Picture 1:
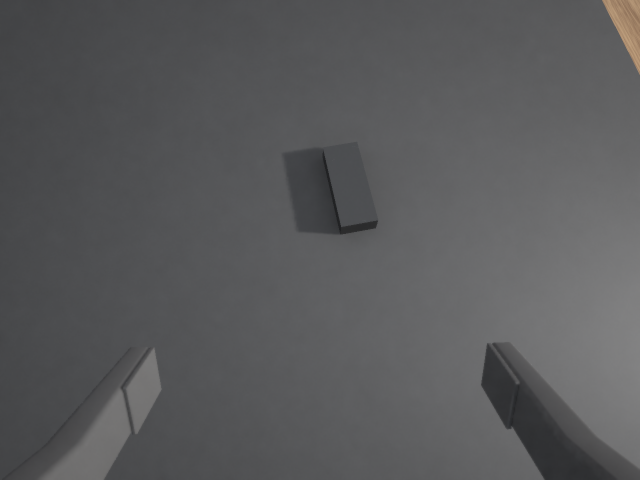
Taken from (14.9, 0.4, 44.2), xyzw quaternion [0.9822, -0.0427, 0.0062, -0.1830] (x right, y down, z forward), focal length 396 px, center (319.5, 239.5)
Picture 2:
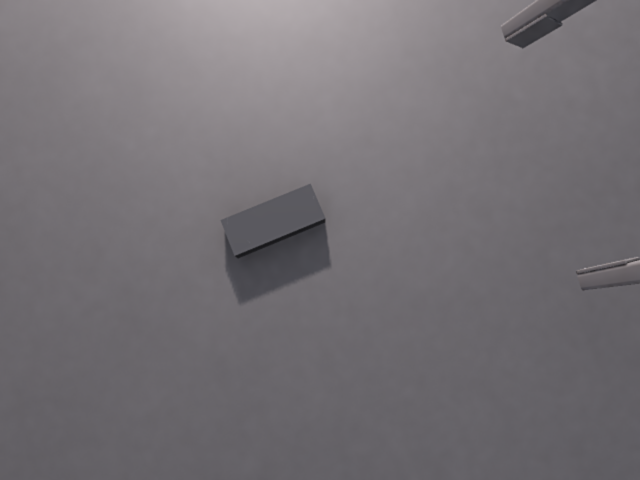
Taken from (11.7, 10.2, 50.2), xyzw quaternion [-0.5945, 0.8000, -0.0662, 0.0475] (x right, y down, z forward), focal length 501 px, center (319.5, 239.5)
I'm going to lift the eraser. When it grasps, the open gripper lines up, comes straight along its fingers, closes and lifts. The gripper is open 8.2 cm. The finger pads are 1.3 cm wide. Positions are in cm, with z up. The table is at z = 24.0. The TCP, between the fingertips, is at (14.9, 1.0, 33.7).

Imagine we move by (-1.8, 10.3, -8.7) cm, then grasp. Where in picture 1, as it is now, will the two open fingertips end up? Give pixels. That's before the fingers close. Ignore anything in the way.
(197, 184) and (347, 183)

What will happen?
A finger hits the eraser on the way in.

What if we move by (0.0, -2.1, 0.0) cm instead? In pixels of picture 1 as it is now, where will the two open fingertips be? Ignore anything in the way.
(153, 460) and (504, 456)

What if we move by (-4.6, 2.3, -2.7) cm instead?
(56, 313) and (301, 310)
